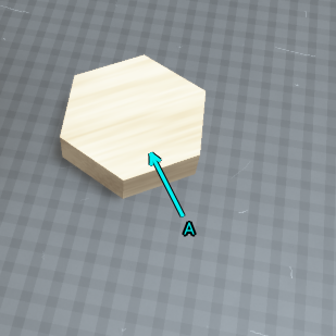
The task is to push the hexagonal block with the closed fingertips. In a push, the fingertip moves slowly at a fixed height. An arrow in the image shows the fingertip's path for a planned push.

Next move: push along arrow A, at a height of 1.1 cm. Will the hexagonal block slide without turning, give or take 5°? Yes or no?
Yes
